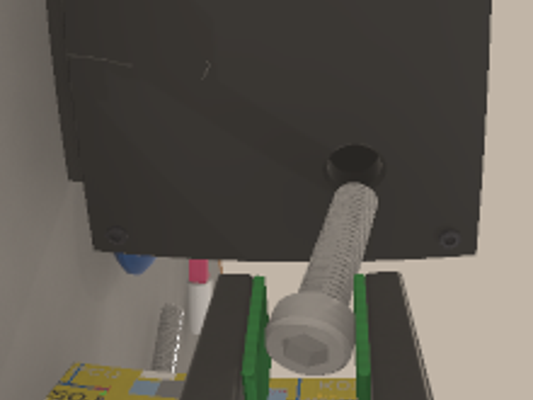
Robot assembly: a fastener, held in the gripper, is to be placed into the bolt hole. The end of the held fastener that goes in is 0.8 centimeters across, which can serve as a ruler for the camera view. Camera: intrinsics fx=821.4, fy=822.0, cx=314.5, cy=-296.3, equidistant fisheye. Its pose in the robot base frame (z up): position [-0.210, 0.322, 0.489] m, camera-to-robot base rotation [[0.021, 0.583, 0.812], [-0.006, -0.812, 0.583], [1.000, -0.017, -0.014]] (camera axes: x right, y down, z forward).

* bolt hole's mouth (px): (354, 169)
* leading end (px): (356, 199)
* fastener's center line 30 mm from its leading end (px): (320, 307)
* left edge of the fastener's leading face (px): (334, 198)
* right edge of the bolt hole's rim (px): (381, 167)
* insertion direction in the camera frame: [0.01, 0.00, 1.00]
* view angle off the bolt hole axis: 32°
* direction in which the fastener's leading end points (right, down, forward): [0.21, -0.01, 0.98]
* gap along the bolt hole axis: 0.39 cm
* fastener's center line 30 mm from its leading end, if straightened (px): (362, 308)
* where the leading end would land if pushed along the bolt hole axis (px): (355, 188)
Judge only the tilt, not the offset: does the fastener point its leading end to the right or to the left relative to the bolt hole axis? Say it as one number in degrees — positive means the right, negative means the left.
12
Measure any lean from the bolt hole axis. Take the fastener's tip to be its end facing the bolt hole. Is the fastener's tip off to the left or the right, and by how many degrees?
The right, 12°
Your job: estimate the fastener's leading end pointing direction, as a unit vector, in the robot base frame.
[0.79, 0.58, 0.20]
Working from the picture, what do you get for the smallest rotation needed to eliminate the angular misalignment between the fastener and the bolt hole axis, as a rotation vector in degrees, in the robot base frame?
[-7, 9, -1]
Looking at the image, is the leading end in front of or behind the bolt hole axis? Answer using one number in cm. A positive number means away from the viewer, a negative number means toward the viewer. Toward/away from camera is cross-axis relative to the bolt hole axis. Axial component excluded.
0.43
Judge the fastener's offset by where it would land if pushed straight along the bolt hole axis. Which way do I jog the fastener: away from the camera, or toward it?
toward
